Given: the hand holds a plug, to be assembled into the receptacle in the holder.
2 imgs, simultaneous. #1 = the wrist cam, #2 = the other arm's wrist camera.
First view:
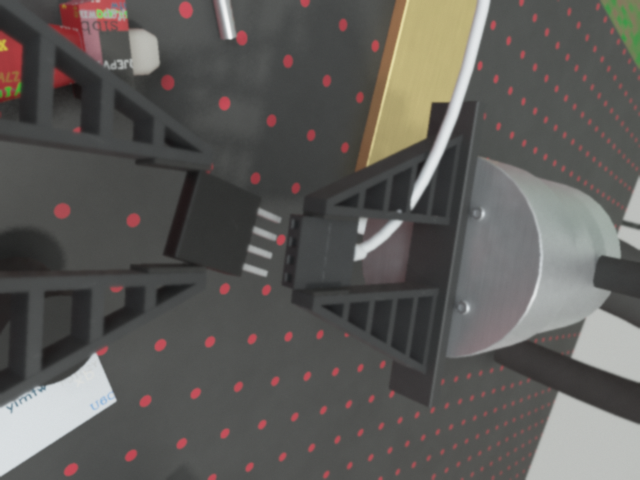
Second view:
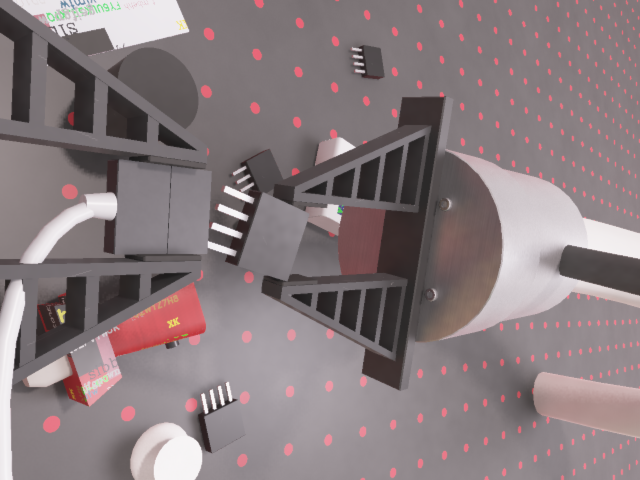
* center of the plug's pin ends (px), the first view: (272, 246)
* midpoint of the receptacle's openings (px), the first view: (291, 251)
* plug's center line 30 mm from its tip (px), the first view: (181, 212)
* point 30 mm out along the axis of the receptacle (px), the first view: (198, 250)
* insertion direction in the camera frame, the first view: [0.70, 0.02, 0.71]
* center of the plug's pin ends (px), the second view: (214, 215)
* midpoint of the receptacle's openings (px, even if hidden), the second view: (203, 212)
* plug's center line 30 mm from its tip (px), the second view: (292, 245)
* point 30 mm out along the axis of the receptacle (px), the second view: (289, 217)
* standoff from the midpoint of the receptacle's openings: 5.1 mm
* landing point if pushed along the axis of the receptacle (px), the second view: (197, 214)
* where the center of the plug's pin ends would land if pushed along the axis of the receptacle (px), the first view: (286, 247)
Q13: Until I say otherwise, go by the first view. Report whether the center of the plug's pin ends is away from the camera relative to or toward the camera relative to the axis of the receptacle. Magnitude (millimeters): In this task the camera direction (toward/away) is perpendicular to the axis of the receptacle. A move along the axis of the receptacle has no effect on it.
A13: away, 2.5 mm
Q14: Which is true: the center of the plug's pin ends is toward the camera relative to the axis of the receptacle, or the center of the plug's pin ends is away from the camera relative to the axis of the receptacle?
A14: away
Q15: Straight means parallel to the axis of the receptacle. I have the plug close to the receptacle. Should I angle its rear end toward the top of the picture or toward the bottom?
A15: Bottom
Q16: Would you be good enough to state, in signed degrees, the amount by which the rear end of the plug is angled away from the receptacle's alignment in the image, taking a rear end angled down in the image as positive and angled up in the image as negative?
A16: -14.7°
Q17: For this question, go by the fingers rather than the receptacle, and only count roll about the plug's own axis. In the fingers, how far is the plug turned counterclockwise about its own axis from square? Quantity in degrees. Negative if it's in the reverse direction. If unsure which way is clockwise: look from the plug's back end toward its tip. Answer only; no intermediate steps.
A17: -0.1
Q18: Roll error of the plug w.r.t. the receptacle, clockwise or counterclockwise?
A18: counterclockwise
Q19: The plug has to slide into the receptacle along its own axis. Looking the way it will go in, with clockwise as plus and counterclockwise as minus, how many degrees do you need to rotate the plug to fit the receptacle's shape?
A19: +5.9°
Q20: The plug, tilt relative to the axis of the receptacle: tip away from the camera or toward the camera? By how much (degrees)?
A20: away, 2.9°
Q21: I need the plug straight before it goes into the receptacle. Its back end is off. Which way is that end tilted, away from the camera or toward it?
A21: Toward the camera.
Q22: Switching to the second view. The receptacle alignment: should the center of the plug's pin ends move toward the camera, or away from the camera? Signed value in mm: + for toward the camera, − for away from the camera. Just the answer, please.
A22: 2.6
